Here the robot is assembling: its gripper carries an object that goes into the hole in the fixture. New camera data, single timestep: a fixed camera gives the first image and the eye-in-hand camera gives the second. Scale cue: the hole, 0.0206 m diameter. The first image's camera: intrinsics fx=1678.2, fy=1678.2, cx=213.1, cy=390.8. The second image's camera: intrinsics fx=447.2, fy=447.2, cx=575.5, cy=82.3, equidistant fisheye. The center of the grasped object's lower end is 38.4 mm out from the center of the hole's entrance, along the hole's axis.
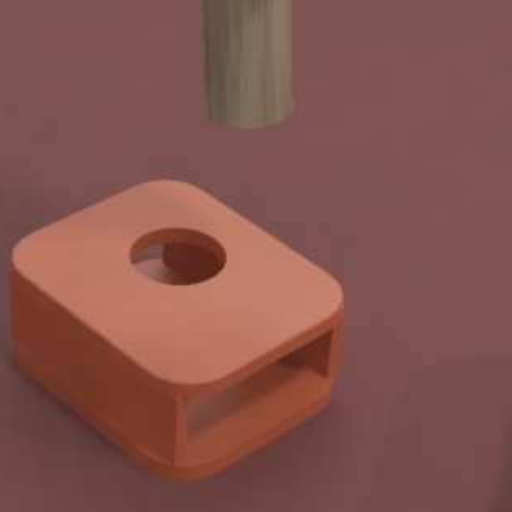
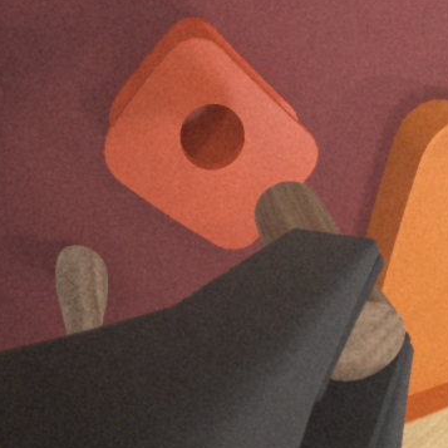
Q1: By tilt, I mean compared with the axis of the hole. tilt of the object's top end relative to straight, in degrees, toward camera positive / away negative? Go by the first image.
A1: -6°

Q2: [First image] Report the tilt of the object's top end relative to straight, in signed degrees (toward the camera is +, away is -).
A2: -6°

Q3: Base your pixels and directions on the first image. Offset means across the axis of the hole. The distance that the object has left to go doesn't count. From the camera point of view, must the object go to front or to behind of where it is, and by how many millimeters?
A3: To behind, 3.1 mm

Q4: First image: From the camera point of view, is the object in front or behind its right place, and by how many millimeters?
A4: In front, 3.1 mm

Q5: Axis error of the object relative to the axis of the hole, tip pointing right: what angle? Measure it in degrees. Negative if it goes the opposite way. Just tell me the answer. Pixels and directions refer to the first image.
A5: 5

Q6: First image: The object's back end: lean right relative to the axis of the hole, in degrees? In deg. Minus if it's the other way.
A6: -5

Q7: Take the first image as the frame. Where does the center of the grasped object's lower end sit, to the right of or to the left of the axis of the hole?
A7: right

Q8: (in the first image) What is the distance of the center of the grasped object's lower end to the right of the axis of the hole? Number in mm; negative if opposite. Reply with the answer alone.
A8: 12.6
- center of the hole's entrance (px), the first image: (177, 255)
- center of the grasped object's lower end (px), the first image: (248, 109)
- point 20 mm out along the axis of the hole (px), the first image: (181, 176)
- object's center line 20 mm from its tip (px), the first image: (246, 11)
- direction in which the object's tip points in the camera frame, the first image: [0.03, 0.82, 0.56]
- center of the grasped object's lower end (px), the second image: (288, 214)
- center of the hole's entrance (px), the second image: (212, 137)
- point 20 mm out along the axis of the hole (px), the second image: (222, 172)
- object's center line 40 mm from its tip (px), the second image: (348, 327)
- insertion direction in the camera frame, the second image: [-0.75, -0.33, 0.57]
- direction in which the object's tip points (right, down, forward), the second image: [-0.72, -0.23, 0.65]
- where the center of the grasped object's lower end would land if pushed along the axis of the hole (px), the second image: (252, 142)
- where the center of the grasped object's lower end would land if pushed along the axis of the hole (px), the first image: (237, 268)
